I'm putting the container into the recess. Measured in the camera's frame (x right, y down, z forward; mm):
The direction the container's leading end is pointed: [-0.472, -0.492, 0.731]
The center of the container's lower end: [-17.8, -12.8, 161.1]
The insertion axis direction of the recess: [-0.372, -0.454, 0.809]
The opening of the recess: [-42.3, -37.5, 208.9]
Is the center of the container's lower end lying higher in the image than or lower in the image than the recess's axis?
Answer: higher
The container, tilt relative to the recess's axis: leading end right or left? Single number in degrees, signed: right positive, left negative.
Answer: -6.4
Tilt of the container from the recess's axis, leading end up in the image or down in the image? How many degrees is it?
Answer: up, 4.1°
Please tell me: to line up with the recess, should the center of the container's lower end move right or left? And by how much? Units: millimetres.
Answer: left, 2.7 mm
